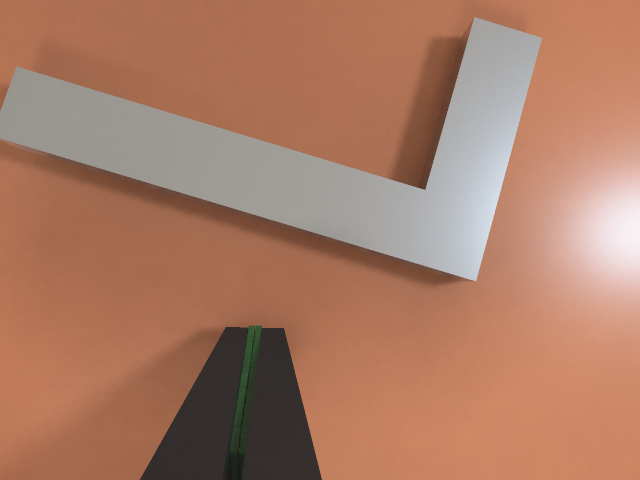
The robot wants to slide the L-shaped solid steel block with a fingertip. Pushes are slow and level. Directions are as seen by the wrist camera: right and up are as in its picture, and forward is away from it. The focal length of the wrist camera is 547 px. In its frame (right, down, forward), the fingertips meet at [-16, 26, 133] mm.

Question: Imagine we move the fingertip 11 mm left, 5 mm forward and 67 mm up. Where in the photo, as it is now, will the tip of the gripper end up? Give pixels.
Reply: [215, 77]

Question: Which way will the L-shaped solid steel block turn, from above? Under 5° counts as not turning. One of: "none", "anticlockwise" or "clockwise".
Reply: clockwise
